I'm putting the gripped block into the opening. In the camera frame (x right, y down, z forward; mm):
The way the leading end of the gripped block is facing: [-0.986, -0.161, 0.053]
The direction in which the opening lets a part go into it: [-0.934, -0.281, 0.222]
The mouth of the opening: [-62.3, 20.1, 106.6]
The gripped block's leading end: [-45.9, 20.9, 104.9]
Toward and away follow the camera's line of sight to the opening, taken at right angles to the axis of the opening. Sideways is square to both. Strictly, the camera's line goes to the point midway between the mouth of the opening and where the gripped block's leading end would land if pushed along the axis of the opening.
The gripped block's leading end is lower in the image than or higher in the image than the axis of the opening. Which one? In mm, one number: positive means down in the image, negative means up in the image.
-4.4

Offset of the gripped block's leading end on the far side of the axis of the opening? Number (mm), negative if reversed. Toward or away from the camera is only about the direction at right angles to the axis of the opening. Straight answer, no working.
+0.4

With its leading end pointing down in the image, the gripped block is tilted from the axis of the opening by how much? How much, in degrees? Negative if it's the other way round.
+10

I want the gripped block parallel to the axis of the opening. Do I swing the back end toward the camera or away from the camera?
Toward
